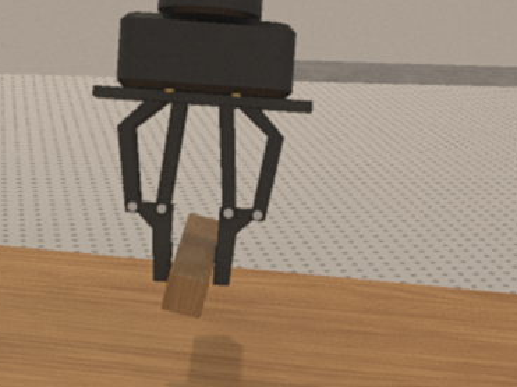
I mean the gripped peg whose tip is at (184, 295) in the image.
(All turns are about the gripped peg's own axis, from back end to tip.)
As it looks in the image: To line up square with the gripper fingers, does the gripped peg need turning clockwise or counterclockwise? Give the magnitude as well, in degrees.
Counterclockwise, 11.4 deg
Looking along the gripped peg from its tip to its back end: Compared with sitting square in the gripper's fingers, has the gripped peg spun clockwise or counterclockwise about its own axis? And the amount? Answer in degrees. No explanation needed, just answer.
Clockwise, 11.4 deg
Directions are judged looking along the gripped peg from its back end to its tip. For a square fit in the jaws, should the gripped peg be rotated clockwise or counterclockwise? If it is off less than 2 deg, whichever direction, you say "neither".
Clockwise
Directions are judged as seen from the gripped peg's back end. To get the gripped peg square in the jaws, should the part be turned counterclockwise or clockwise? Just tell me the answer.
Clockwise
